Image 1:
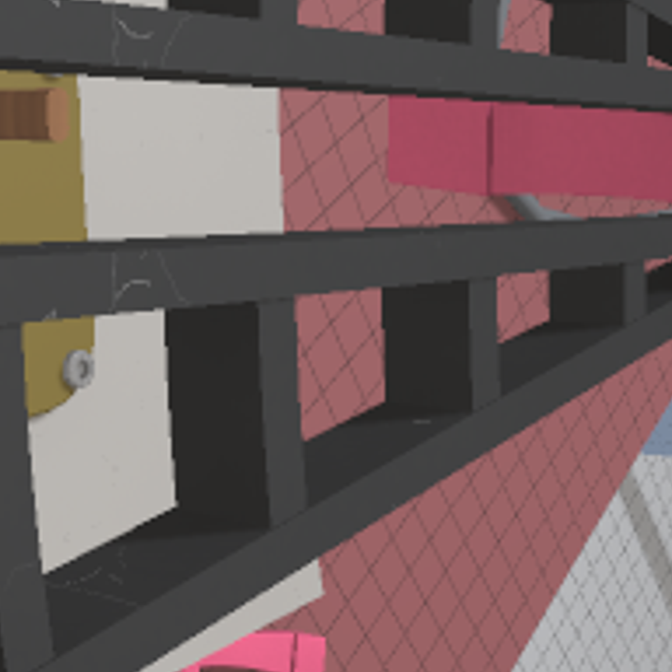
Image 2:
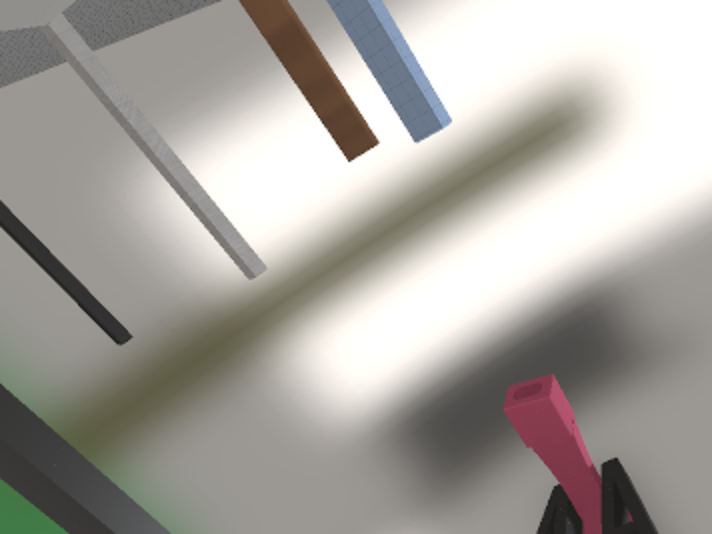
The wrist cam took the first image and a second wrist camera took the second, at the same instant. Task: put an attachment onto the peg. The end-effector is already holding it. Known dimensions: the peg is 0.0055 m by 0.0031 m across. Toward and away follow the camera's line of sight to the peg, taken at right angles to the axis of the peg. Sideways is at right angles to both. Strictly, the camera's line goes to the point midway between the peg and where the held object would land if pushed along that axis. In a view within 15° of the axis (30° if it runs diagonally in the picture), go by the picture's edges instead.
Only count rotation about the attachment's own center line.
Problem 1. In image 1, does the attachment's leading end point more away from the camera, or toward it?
away
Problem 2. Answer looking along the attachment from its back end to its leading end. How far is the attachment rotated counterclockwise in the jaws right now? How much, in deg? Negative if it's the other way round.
+10.5
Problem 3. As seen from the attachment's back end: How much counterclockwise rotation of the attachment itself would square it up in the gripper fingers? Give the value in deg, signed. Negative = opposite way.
-10.5
